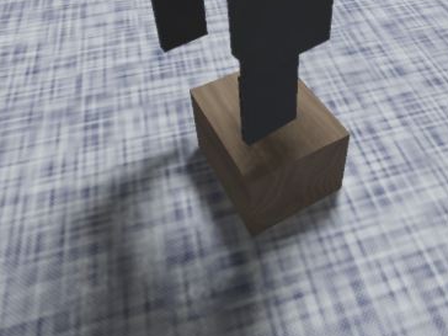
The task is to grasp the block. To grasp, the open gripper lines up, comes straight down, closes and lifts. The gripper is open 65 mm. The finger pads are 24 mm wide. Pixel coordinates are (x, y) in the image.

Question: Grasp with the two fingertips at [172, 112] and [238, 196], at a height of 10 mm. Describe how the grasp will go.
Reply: A finger hits the block on the way in.
